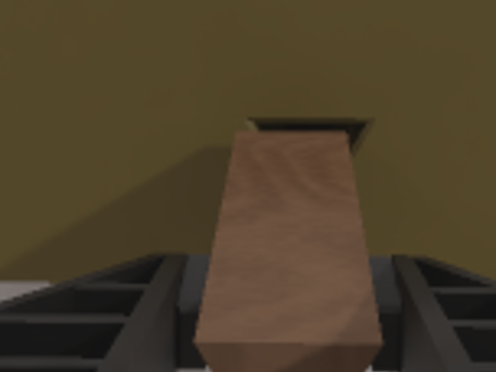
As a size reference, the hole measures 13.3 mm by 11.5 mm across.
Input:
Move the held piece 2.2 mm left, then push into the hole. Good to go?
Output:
Not yet. That move goes the wrong way. Shift the held piece 2.2 mm right. Then guide it straight in.
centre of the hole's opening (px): (309, 156)
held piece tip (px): (290, 162)
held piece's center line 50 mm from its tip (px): (289, 287)
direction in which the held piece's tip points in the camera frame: [-0.01, -0.14, 0.99]
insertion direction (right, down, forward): [-0.01, -0.13, 0.99]

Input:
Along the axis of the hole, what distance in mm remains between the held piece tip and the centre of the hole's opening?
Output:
Can't tell exactly from nearly end-on: probably 0 to 16 mm. A look from the side would settle it.
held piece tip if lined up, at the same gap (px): (309, 160)
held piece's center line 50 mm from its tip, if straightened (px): (289, 285)
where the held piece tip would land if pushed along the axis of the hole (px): (290, 158)
